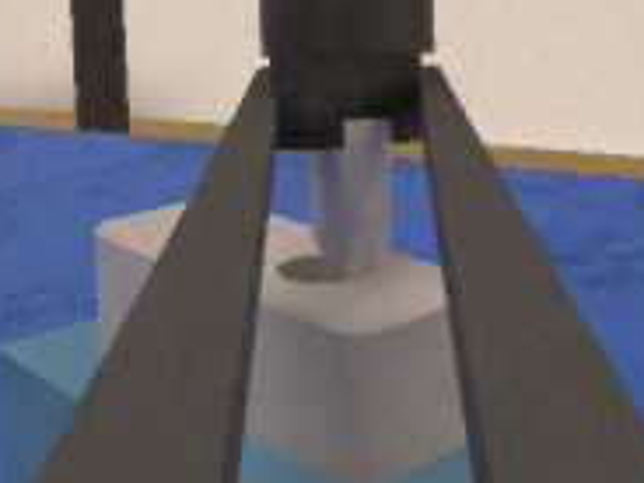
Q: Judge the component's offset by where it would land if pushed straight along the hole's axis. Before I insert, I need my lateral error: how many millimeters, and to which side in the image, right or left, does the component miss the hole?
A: 3.8 mm, right

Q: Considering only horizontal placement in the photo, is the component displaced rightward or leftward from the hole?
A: It's displaced rightward.

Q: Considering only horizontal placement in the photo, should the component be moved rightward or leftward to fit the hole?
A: It should be moved leftward.

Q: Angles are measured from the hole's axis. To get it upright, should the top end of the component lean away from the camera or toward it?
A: toward

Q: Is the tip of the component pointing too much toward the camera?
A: Yes

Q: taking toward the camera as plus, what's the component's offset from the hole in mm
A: +4.0 mm
